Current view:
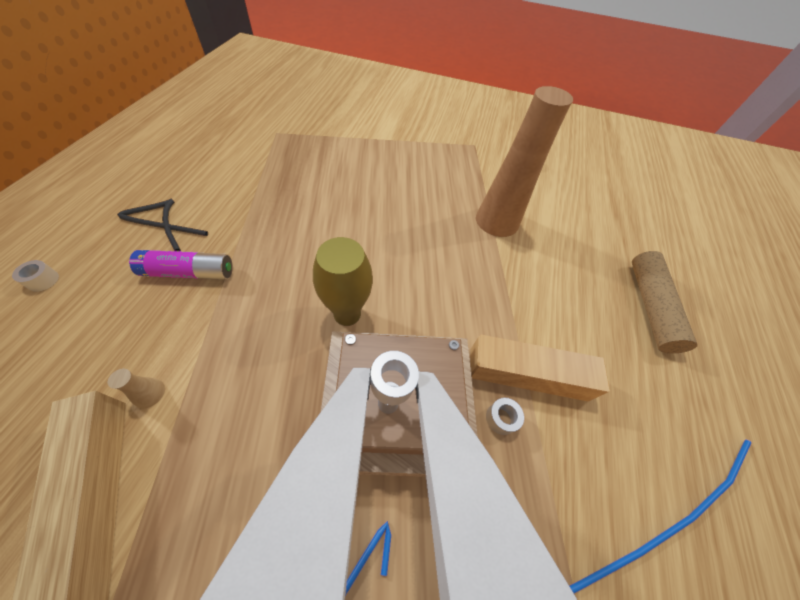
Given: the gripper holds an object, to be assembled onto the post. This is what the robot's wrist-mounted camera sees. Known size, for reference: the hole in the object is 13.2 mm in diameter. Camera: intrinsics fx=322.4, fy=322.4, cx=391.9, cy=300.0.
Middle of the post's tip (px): [390, 393]
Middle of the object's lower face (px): [392, 383]
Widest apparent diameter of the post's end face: 23 px
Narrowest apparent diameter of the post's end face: 22 px
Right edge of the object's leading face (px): [413, 387]
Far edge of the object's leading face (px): [395, 363]
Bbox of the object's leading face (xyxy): [370, 362, 413, 405]
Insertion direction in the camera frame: [-0.06, 0.53, 0.84]
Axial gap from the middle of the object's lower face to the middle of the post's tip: 17.2 mm
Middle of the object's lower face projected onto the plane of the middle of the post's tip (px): [390, 393]
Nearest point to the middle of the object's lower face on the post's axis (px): [392, 383]

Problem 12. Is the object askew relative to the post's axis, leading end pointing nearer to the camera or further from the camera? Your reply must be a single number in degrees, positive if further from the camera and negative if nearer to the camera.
-2

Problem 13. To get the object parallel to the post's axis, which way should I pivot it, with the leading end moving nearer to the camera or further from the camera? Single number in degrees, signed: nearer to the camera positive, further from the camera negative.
-2

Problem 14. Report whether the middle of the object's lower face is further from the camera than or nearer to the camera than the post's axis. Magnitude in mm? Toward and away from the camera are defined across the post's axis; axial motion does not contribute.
0.1 mm nearer

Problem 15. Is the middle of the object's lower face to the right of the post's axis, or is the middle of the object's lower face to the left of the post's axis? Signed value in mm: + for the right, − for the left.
0.0
